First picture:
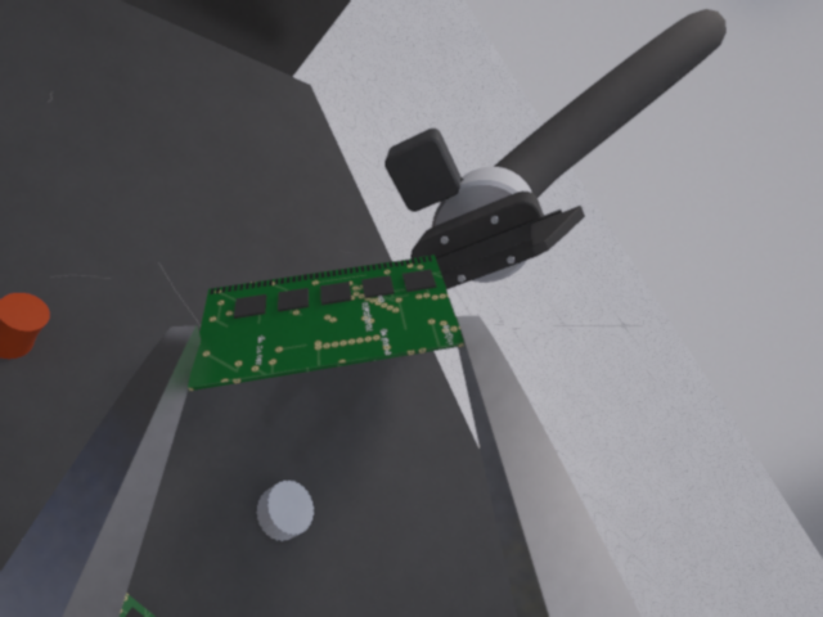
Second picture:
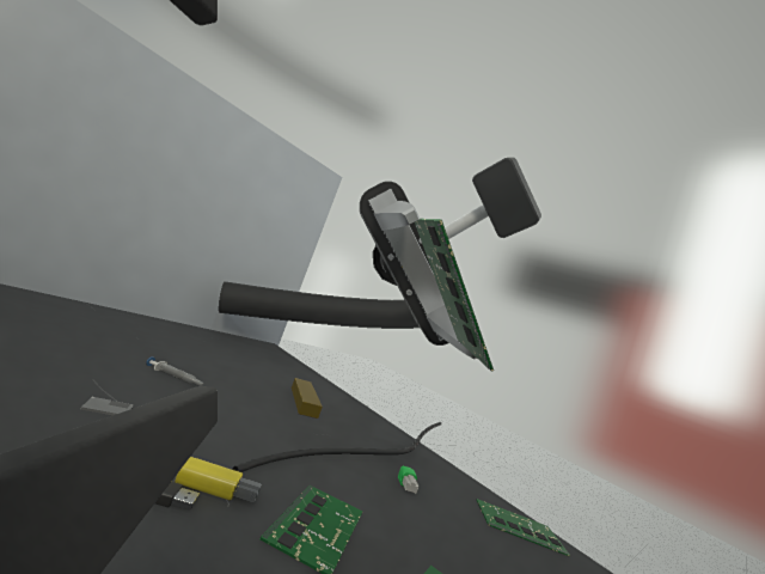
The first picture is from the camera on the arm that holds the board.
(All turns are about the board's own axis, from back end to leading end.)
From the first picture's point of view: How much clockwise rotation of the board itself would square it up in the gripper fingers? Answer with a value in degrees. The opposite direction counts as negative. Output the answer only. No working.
5.4
